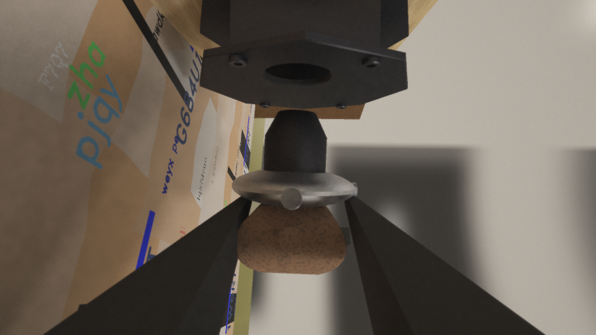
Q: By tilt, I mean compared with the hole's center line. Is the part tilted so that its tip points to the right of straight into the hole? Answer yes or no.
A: yes
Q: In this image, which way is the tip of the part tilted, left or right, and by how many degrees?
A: Right, 2 degrees
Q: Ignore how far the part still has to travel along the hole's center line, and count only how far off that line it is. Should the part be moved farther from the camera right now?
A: No
